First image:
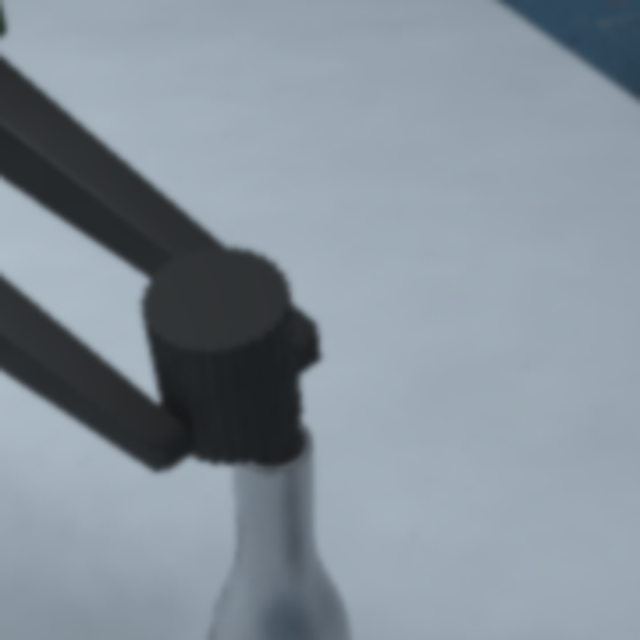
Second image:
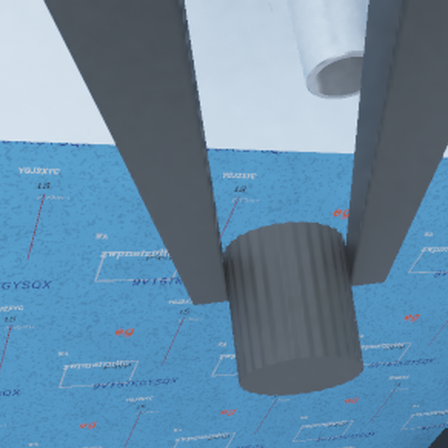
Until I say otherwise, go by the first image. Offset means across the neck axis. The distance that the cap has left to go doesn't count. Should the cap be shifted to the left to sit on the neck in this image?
No
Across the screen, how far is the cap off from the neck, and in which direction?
5 mm to the left
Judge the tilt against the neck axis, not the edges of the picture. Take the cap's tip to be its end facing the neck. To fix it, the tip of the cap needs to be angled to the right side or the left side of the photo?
It needs to be angled to the left side.
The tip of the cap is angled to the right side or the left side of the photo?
It is angled to the right side.
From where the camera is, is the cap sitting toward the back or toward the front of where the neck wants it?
front
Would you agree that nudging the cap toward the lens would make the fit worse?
Yes
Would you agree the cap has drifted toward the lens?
Yes
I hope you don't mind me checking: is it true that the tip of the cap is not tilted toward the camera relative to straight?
Yes
